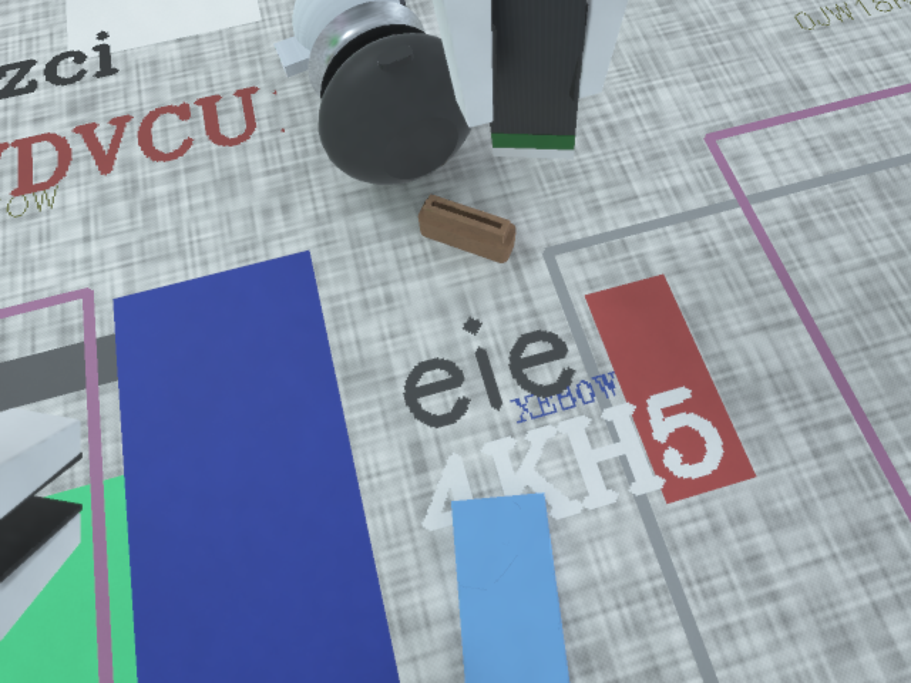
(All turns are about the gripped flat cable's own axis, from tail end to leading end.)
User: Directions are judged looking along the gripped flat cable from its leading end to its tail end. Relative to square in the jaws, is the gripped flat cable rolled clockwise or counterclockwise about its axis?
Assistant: counterclockwise
